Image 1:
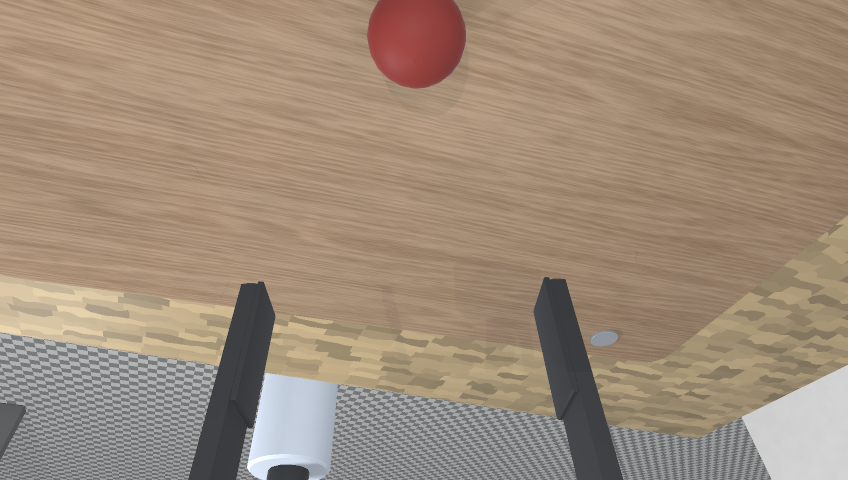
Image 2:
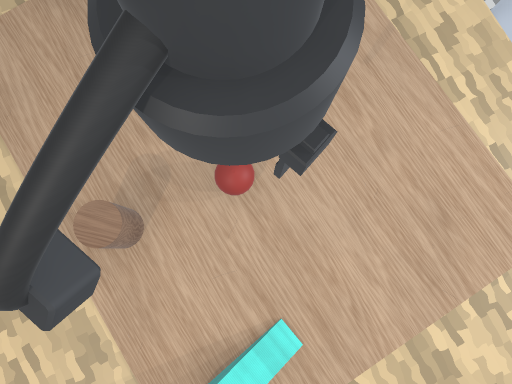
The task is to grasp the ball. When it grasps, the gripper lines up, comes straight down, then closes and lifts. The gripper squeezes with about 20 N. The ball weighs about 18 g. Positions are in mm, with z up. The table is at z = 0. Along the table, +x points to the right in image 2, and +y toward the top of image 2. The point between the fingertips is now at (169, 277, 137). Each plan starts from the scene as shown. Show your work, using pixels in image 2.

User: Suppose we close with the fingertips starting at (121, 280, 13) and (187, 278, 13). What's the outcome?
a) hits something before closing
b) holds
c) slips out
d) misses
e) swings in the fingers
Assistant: Open fingertips: (196, 170) and (264, 171)
Their height above the table: 13 mm
Way in: clear.
The fingers overlap it by 25 mm from their tips.
Width at the pads: 38 mm
Once gripped, the pads press on it head-on.
Weight: about 18 g
Center of mass: (234, 175), 6 mm horizontally from the middle of where it's gripped
The pads can hold that.
Answer: b

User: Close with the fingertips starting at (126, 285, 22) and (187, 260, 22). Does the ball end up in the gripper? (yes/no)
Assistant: Open fingertips: (201, 163) and (265, 188)
Their height above the table: 22 mm
Way in: clear.
The fingers overlap it by 16 mm from their tips.
Width at the pads: 36 mm
Once gripped, the pads press on it about 10° from head-on.
Weight: about 18 g
Center of mass: (234, 175), 1 mm horizontally from the middle of where it's gripped
The pads can hold that.
Answer: yes
